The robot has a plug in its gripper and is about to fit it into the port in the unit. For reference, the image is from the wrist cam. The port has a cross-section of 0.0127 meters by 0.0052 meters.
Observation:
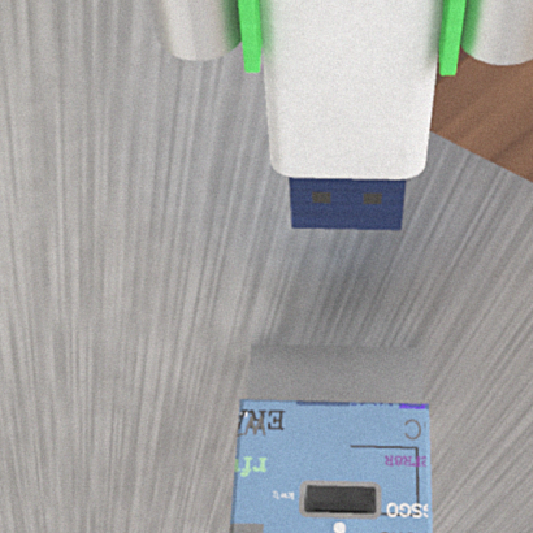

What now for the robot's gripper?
It's lined up and straight, so guide it straight in.
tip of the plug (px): (346, 214)
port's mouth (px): (340, 499)
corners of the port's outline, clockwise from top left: (305, 485), (376, 486), (376, 514), (303, 512)
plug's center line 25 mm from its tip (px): (350, 42)
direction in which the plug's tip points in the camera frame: [0.02, 0.53, 0.85]
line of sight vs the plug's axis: 38°
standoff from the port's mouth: 82.1 mm
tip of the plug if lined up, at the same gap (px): (346, 215)
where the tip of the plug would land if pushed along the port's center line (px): (340, 498)
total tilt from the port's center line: 0°
